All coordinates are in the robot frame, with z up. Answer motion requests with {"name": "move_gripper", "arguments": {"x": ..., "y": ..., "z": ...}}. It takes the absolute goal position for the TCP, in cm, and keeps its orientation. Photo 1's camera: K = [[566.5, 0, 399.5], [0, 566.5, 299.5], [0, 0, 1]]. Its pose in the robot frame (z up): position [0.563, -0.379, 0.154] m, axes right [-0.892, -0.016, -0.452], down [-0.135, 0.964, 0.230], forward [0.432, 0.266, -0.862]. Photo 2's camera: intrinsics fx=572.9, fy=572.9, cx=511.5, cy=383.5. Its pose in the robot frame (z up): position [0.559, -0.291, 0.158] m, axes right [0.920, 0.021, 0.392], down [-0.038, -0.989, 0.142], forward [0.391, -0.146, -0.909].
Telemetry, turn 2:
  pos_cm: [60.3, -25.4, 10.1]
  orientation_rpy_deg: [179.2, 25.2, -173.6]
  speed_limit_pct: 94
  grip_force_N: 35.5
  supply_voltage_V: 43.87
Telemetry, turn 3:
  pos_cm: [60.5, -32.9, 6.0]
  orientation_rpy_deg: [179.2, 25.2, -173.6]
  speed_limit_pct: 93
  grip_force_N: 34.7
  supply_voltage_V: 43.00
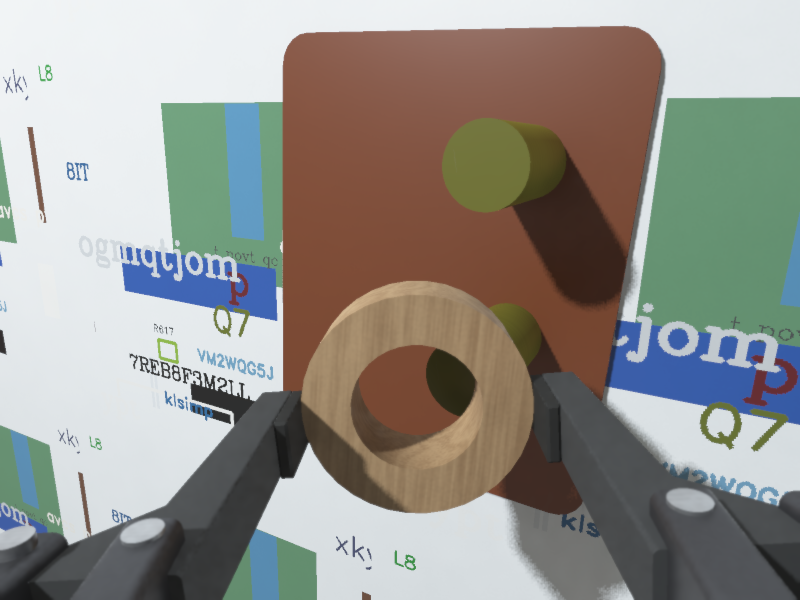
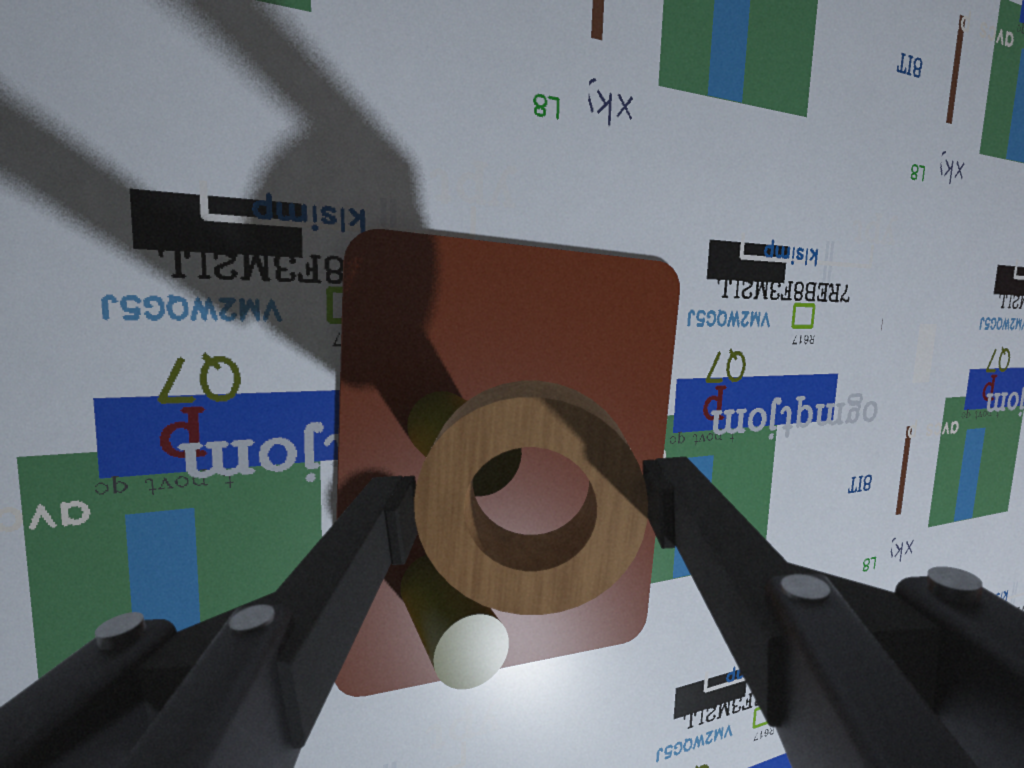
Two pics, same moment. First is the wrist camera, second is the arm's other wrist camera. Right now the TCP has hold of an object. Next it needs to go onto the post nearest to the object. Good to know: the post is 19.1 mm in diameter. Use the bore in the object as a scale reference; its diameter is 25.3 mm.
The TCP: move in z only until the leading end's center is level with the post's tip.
{"name": "move_gripper", "arguments": {"x": 60.5, "y": -32.9, "z": 4.8}}

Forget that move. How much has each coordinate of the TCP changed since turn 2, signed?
[0.2, -7.5, -4.1]

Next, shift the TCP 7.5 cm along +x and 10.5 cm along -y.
{"name": "move_gripper", "arguments": {"x": 68.0, "y": -43.4, "z": 6.0}}
